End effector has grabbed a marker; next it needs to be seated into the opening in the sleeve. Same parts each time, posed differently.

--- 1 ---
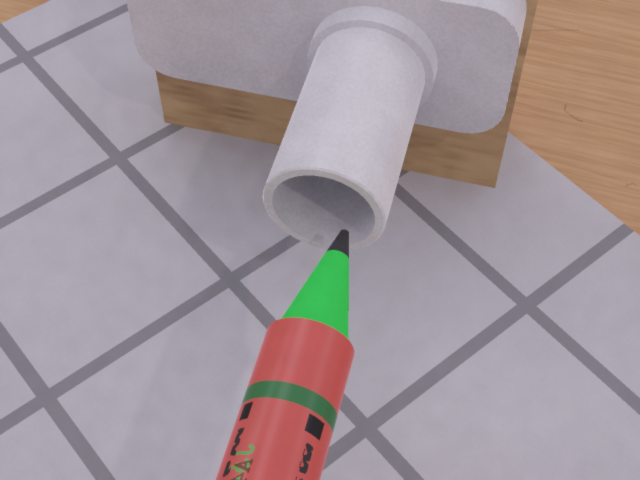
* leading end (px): [344, 231]

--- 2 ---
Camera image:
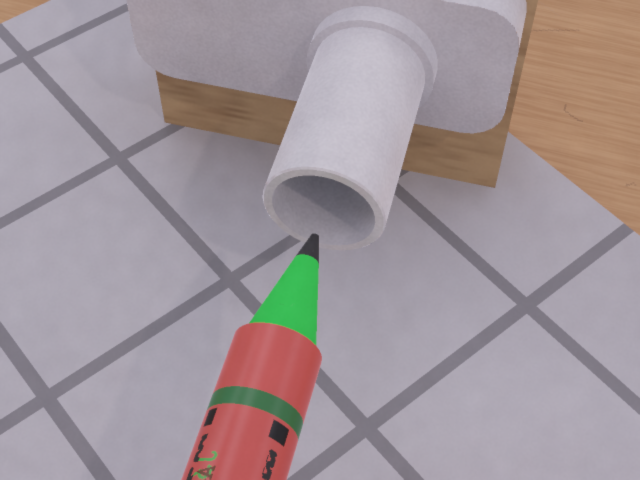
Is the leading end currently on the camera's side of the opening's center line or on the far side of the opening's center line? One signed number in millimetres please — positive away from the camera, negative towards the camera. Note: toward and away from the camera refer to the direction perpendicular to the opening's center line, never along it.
0.0
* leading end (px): [315, 236]

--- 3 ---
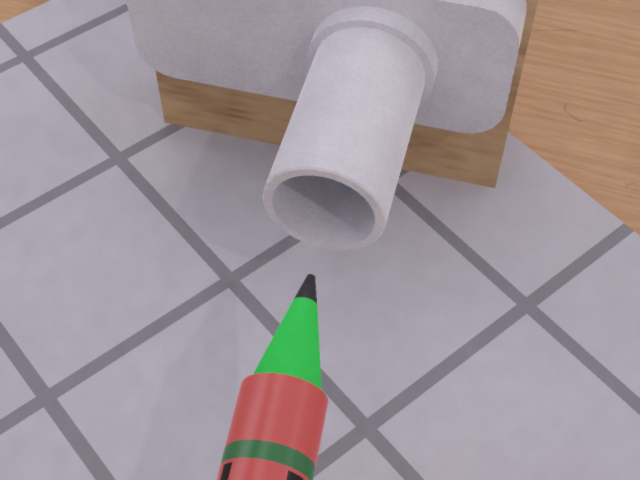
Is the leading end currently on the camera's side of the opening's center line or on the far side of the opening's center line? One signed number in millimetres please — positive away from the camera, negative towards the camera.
7.8
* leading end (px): [311, 276]

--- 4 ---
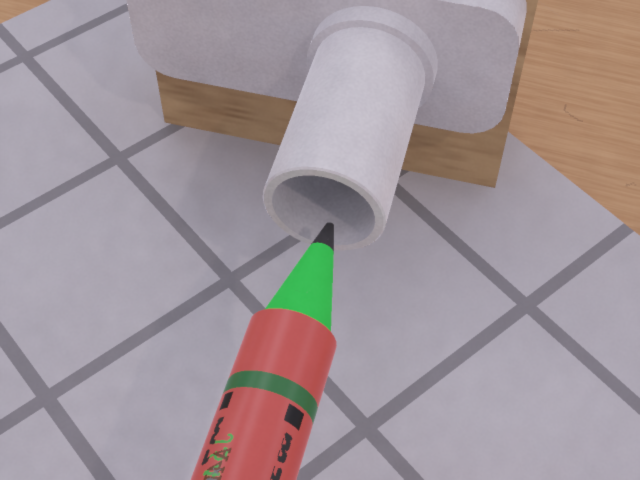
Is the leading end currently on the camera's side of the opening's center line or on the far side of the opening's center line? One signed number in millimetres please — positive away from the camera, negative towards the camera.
-0.4
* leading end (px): [330, 224]

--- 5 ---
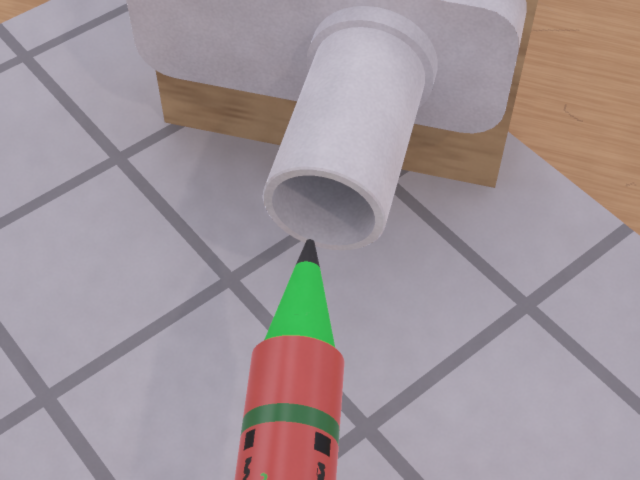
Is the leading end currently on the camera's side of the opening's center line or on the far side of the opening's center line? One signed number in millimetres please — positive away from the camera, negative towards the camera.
-1.4
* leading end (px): [310, 241]
